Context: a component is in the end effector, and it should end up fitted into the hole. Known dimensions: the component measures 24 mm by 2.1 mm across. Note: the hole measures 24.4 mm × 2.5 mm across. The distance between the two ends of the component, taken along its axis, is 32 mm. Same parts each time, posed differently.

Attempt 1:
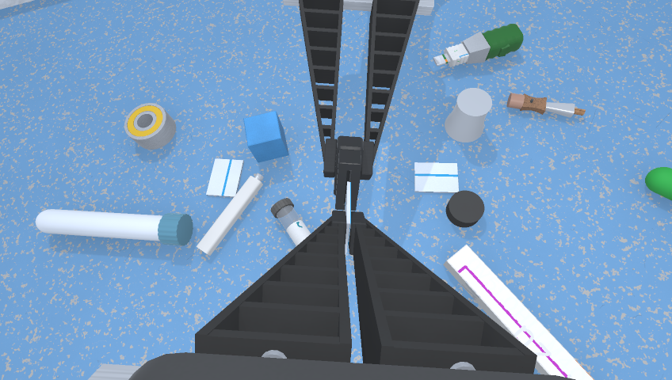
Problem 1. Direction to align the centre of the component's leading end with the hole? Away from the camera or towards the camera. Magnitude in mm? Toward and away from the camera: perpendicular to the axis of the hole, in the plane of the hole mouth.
0.0 mm
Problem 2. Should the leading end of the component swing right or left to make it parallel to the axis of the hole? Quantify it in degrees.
0°
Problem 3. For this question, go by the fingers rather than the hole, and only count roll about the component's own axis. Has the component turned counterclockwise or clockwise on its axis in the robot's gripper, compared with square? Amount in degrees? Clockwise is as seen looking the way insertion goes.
0°
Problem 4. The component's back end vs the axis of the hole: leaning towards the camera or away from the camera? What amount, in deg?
0°
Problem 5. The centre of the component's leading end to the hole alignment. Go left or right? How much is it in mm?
0.0 mm
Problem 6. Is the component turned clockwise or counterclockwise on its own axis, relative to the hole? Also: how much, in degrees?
0°
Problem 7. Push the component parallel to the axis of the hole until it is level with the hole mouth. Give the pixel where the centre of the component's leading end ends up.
[347, 188]
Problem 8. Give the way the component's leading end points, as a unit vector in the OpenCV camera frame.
[0.03, -0.62, 0.78]

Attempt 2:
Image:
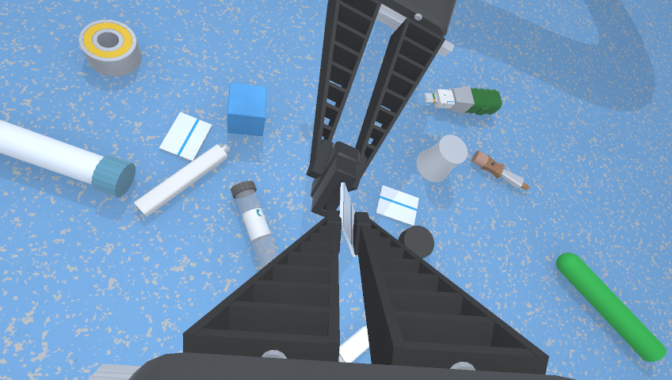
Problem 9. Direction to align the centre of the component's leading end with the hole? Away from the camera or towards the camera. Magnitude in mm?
away, 0.2 mm
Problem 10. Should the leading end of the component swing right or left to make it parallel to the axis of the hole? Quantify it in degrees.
0°
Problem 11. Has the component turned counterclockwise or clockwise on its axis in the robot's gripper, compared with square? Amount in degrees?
counterclockwise, 20°
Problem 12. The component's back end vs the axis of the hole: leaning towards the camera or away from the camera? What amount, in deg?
0°
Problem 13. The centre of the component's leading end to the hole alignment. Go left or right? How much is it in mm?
left, 8.6 mm
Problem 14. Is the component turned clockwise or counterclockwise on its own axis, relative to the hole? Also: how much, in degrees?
counterclockwise, 43°
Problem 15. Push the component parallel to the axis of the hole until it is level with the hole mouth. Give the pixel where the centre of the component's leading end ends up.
[348, 196]
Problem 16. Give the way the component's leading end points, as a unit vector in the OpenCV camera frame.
[0.03, -0.63, 0.77]

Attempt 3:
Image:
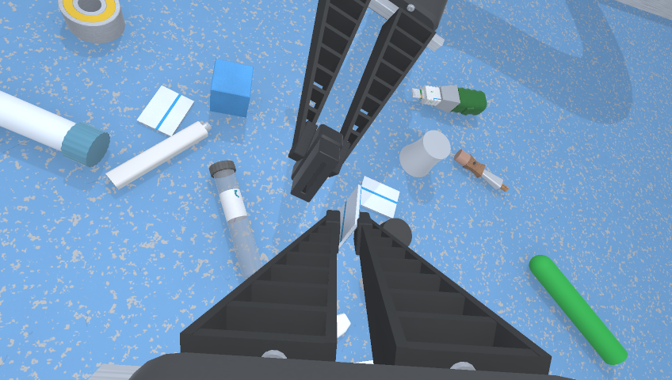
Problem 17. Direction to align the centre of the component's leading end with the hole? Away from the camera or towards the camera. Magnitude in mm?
towards, 9.1 mm
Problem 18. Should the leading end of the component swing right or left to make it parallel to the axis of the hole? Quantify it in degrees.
left, 4°
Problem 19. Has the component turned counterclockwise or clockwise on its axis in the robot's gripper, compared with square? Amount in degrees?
clockwise, 25°
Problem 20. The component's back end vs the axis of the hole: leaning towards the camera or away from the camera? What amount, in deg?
towards, 2°
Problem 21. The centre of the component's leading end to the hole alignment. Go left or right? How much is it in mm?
left, 20.3 mm
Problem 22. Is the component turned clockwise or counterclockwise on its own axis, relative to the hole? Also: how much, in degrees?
counterclockwise, 3°
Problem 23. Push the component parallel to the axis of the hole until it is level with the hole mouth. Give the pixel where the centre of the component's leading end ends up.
[349, 193]
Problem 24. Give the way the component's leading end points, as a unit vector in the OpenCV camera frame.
[0.10, -0.59, 0.80]

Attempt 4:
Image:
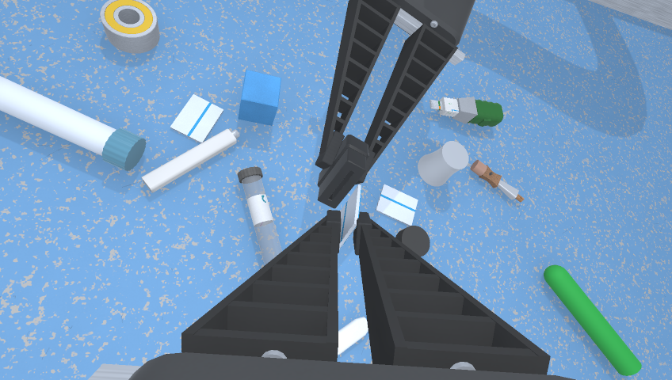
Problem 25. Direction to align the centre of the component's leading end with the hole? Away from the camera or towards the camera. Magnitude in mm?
towards, 1.4 mm
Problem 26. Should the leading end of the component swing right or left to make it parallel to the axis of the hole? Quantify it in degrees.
left, 3°
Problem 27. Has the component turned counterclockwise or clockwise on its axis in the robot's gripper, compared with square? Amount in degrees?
clockwise, 23°
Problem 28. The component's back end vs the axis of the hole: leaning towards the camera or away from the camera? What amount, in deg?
towards, 2°
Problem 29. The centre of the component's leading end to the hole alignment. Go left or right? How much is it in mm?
left, 5.5 mm
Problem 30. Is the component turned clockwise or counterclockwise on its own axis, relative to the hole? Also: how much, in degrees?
counterclockwise, 5°
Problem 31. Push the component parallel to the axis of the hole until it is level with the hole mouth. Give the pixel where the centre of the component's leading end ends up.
[350, 188]
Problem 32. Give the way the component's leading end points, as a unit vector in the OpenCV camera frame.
[0.11, -0.58, 0.80]

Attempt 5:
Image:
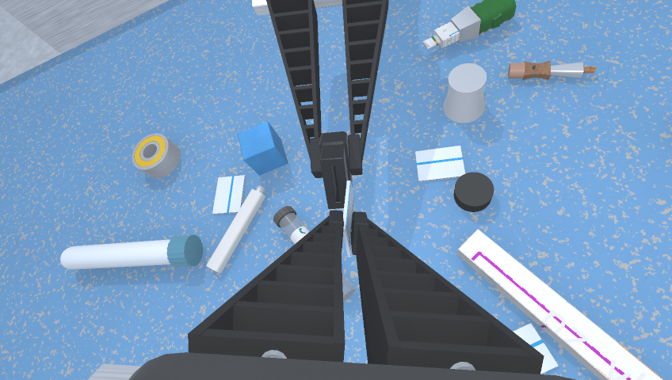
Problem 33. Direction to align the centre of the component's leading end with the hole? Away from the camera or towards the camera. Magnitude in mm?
towards, 3.5 mm
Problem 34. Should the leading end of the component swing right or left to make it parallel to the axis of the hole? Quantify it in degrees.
left, 3°
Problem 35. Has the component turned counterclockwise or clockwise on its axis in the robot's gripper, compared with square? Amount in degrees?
counterclockwise, 11°
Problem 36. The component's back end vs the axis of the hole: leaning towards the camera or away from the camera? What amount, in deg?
away, 10°
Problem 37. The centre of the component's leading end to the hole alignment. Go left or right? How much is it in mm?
left, 9.0 mm
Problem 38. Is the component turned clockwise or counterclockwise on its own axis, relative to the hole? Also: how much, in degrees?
counterclockwise, 1°
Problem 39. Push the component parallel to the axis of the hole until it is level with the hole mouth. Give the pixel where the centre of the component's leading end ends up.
[351, 190]
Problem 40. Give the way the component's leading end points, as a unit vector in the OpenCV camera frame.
[0.10, -0.73, 0.68]

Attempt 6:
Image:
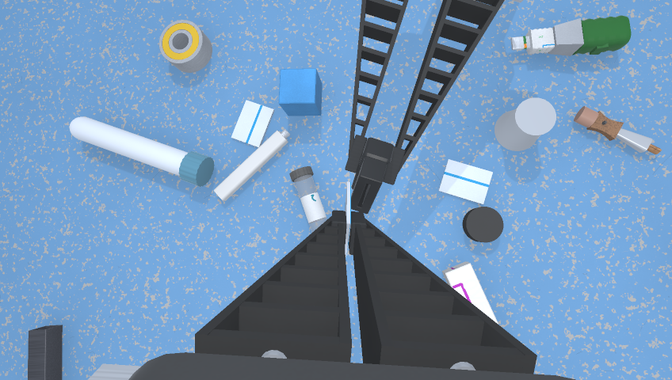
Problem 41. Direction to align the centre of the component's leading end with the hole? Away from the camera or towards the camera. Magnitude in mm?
towards, 1.3 mm
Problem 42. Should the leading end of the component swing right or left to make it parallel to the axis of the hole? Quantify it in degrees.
right, 11°
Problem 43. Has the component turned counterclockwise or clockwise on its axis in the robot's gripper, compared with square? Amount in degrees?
0°
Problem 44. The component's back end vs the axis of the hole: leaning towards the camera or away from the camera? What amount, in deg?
towards, 18°
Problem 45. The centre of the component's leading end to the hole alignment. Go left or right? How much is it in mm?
right, 8.2 mm
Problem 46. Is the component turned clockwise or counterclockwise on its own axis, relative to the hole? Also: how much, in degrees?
counterclockwise, 8°
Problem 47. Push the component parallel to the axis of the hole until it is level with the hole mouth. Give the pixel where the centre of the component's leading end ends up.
[349, 193]
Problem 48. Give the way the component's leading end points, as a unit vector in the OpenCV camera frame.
[0.03, -0.62, 0.78]
